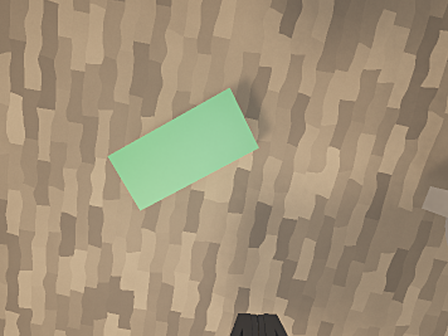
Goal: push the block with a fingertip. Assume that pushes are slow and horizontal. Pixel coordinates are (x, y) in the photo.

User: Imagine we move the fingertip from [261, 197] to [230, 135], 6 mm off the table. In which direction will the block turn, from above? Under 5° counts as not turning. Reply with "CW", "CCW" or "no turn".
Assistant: CCW
